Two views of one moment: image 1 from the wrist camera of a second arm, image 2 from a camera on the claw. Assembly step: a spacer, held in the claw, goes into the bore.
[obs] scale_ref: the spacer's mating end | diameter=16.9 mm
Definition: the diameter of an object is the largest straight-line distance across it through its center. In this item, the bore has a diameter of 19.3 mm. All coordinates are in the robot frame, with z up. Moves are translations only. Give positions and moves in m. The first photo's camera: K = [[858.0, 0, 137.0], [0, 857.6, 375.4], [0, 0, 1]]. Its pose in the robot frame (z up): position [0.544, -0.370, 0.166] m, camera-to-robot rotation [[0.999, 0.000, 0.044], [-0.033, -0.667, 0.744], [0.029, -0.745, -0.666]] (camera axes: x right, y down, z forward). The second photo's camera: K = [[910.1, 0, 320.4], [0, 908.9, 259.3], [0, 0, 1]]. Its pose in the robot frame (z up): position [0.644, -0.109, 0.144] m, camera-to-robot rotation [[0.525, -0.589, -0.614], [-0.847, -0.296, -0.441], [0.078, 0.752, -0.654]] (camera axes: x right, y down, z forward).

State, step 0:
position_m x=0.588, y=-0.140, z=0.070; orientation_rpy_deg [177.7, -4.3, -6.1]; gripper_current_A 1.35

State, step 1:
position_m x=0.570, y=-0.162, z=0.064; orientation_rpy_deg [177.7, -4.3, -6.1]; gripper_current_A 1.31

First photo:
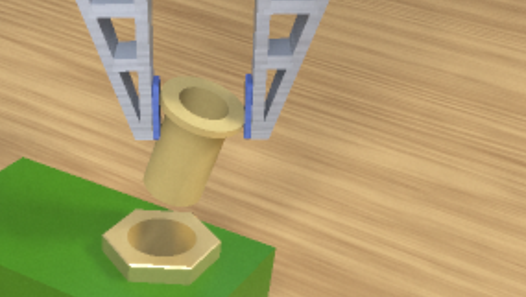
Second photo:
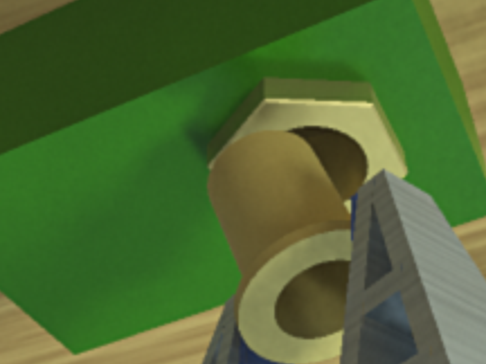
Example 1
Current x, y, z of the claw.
x=0.570, y=-0.162, z=0.064
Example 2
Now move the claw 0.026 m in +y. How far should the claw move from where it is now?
x=0.000, y=0.026, z=0.000
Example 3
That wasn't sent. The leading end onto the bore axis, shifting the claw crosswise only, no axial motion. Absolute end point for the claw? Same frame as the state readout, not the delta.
x=0.567, y=-0.173, z=0.064
